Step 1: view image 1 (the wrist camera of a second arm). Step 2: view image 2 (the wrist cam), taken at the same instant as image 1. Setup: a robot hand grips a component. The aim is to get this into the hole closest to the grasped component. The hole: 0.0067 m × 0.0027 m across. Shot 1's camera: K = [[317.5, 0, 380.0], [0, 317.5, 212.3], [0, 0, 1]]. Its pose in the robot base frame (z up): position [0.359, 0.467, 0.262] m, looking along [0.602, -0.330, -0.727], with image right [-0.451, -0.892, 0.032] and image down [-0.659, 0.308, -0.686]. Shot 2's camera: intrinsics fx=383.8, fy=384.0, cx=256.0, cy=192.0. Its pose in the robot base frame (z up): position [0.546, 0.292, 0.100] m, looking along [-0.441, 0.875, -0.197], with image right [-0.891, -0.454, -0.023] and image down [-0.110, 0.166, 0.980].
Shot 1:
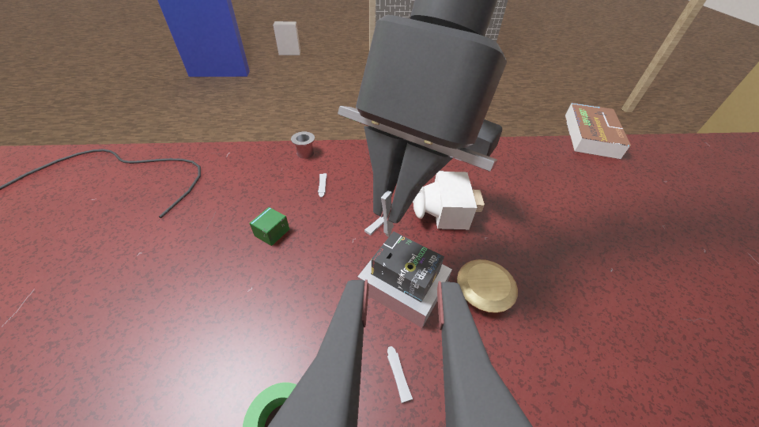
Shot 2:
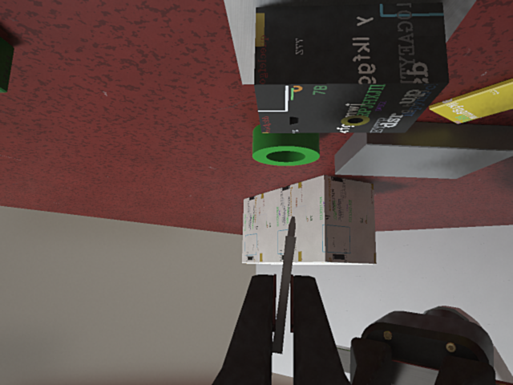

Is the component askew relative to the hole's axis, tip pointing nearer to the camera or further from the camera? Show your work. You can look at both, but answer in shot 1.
Tip at (389, 235)
30 mm back along its center line: (387, 204)
If it were straight, that would be at (391, 206)
The difference has a component of 1.6 px further from the camera
At about 1.08 px/mm, that's 1.6 / 1.08 = 1.5 mm
Its back end leans asin(1.5 / 30) = 3° that way, so its tip points nearer to the camera
=> Nearer
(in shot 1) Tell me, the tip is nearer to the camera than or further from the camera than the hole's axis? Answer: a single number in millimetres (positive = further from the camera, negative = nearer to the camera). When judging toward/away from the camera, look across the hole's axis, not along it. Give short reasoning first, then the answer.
Shot 1: tip at (389, 235), hole at (389, 256)
Shot 2: tip at (293, 216), hole at (294, 120)
Let g be the gap along the axis, d the offset away from shot 1's camera, and s the offset to the right in shot 1
s ≈ -1.7 mm
In shot 1 it looks 14.5 mm out along the axis: 0.58 g + 0.81 d = 14.5
In shot 2 it looks 28.7 mm out along the axis: 0.93 g - 0.34 d - 0.16 s = 28.7
Solving: g = 29.4 mm, d = -3.2 mm
=> -3.2
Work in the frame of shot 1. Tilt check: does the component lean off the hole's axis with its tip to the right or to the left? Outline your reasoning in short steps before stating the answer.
Tip at (389, 235)
30 mm back along its center line: (387, 204)
If it were straight, that would be at (391, 206)
The difference has a component of 4.8 px to the left
At about 1.52 px/mm, that's 4.8 / 1.52 = 3.2 mm
Its back end leans asin(3.2 / 30) = 6° that way, so its tip points to the right
=> Right
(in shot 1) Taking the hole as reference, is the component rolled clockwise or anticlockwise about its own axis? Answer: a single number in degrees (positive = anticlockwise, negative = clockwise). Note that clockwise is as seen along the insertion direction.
0
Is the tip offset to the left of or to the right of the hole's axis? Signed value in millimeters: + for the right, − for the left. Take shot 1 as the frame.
-1.7
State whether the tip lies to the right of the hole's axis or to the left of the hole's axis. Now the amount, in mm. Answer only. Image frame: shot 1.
Left, 1.7 mm
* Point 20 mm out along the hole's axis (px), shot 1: (391, 240)
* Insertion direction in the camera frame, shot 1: [-0.03, 0.69, 0.73]
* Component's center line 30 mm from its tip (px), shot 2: (280, 319)
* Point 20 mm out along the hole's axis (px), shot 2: (293, 184)
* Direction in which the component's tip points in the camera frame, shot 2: [0.14, -0.97, 0.18]
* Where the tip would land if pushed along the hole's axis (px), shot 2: (293, 125)
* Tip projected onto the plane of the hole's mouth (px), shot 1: (387, 259)
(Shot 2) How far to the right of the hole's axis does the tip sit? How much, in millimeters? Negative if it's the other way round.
-0.1
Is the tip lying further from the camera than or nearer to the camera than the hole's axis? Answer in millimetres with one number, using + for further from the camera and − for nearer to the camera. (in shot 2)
+3.7
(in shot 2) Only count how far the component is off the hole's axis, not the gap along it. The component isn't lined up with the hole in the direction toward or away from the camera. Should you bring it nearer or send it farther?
Nearer
